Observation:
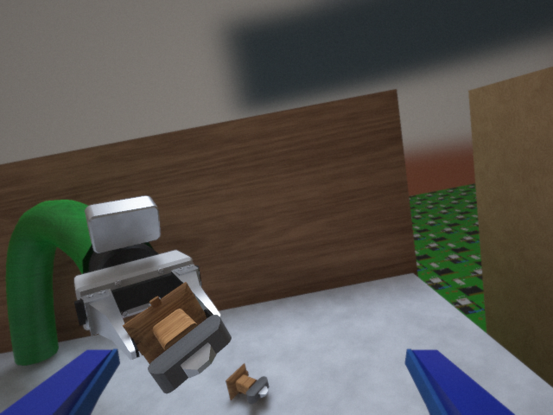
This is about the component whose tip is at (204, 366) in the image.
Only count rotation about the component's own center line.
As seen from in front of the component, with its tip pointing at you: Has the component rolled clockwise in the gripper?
no
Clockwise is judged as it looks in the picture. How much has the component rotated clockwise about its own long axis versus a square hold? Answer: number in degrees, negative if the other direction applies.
-19
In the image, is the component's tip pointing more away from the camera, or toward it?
toward
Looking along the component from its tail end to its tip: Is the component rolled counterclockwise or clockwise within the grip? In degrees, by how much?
clockwise, 19 degrees
